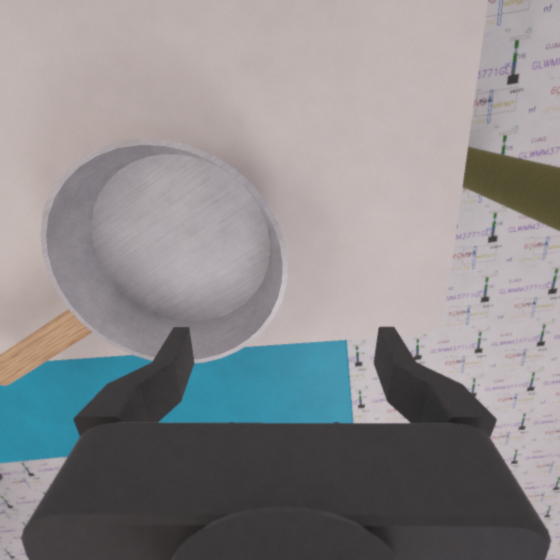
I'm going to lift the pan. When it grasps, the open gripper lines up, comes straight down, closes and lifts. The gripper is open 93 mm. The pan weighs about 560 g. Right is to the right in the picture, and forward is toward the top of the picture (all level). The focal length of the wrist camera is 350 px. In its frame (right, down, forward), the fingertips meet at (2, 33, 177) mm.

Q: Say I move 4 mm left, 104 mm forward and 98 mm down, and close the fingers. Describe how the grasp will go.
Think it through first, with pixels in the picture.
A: Open fingertips: (204, 114) and (353, 113)
Their height above the table: 12 mm
Way in: clear.
Between the pads: nothing. They close 6 mm to the side of it.
Answer: The fingers miss it, and close on air.

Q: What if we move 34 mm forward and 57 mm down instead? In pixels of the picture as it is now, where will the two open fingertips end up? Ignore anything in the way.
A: (207, 243) and (360, 243)

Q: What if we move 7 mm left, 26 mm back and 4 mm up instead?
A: (182, 390) and (358, 390)
